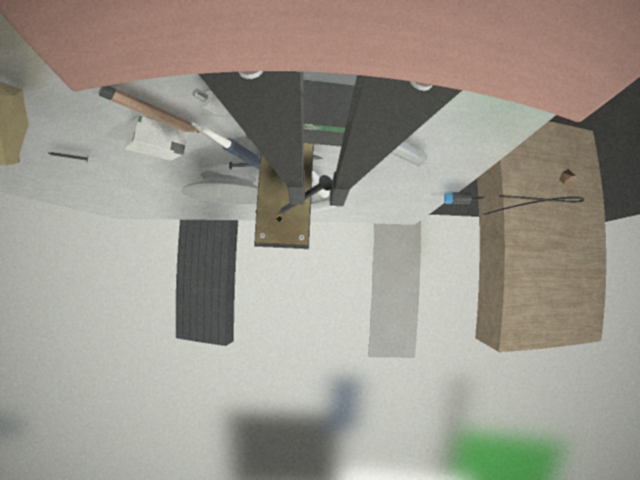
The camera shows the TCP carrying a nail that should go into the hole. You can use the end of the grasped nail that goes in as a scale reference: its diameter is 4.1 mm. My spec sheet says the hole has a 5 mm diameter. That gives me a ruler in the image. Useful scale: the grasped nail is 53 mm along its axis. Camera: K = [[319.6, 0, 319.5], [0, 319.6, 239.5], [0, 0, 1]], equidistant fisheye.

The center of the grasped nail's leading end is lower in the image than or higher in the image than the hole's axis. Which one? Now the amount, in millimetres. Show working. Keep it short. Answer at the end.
Tip at (279, 212), hole at (279, 218)
Gap along the axis ≈ 44.1 mm
Pushed straight in, it lands at (279, 221)
Its miss has a component of 3.1 px toward the bottom of the picture
Scale that way ≈ 1.24 px/mm
Offset = 3.1 / 1.24 = 2.5 mm
Final answer: lower, 2.5 mm

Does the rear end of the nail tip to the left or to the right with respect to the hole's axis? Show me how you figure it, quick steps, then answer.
Tip at (279, 212)
50 mm back along its center line: (323, 184)
If it were straight, that would be at (277, 197)
The difference has a component of 46.0 px to the right
At about 1.92 px/mm, that's 46.0 / 1.92 = 24.0 mm
Its rear end leans asin(24.0 / 50) = 29° that way, so its tip points to the left
Final answer: right

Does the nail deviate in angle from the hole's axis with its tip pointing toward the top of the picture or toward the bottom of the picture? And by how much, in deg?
down, 10°

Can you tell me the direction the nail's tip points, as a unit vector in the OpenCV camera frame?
[-0.57, 0.24, 0.78]
